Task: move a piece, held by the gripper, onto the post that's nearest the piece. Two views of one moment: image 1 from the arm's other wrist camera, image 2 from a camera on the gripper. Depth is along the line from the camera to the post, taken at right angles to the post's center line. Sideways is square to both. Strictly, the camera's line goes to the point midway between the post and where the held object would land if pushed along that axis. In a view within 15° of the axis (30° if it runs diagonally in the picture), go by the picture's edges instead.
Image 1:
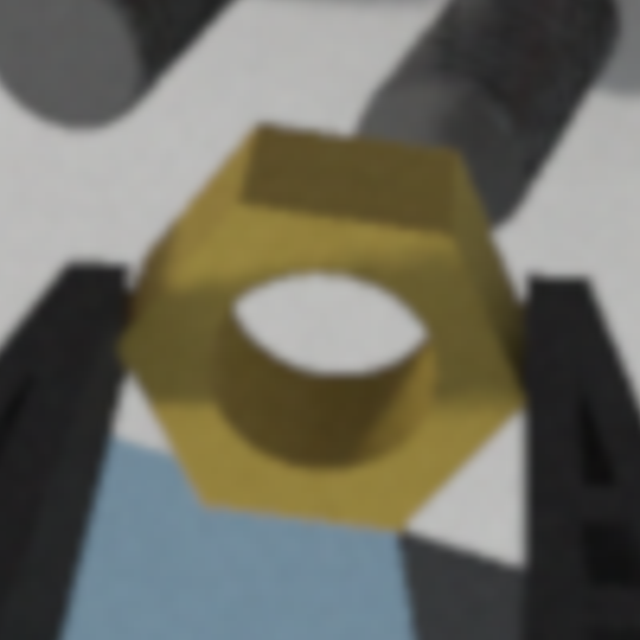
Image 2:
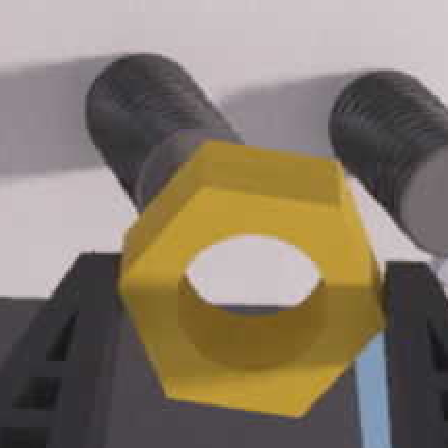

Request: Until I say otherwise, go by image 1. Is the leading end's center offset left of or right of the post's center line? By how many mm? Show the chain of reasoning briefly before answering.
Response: Leading end at (336, 281), post at (436, 165)
Gap along the axis ≈ 14.9 mm
Pushed straight on, it lands at (421, 161)
Its miss has a component of 14.2 px left
Scale that way ≈ 16.04 px/mm
Offset = 14.2 / 16.04 = 0.9 mm
Answer: 0.9 mm left

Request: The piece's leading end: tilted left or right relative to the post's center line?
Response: Left

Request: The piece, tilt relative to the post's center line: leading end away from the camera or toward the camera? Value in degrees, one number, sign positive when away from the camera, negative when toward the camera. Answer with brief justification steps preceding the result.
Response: Leading end at (336, 281)
10 mm back along its center line: (322, 374)
If it were straight, that would be at (270, 374)
The difference has a component of 24.6 px toward the camera
At about 14.23 px/mm, that's 24.6 / 14.23 = 1.7 mm
Its rear end leans asin(1.7 / 10) = 10° that way, so its leading end points away from the camera
Answer: 10
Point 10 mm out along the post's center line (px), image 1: (382, 243)
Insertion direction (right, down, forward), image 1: [0.27, -0.51, 0.82]
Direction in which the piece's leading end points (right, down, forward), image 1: [-0.02, -0.50, 0.86]
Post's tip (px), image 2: (199, 189)
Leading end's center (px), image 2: (253, 251)
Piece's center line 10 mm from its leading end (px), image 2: (252, 303)
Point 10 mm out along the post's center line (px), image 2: (227, 230)
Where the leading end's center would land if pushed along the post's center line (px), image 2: (209, 189)

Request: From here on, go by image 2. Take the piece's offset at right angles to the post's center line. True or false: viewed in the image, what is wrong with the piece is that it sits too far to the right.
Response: True

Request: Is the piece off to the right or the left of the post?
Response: It's off to the right.
